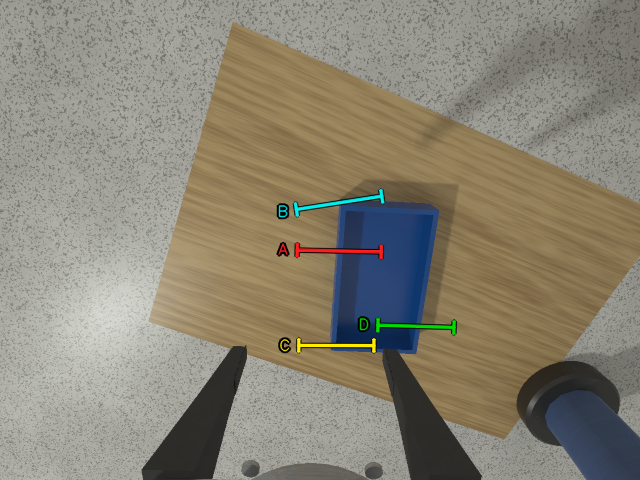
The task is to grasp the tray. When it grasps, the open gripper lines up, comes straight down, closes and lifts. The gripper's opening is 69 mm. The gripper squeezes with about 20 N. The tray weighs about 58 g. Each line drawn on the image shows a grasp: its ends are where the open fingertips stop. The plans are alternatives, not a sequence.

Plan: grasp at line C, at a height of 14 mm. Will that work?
No.

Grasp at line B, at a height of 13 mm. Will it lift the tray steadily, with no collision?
No.
